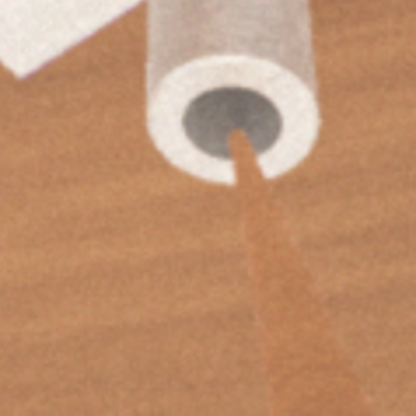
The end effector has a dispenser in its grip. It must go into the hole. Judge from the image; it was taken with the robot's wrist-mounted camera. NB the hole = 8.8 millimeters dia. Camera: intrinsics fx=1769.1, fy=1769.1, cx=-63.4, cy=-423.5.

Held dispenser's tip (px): [237, 138]
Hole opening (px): [232, 123]
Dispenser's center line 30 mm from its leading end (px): [307, 371]
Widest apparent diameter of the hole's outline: 101 px
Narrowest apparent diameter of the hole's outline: 75 px
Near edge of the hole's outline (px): [230, 85]
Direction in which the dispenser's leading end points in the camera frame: [0.00, -0.24, 0.97]
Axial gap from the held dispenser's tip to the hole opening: 2 mm
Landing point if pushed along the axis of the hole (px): [237, 124]

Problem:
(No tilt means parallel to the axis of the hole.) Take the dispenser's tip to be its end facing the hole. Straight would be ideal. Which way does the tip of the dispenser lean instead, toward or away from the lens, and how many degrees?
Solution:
Away from the lens, 13°

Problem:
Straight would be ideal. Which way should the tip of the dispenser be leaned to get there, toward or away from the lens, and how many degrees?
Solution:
Toward the lens, 13°

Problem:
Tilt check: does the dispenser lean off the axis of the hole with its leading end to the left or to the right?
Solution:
Left

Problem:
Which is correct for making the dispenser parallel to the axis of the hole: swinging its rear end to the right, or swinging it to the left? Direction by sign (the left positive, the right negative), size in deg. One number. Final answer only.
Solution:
8
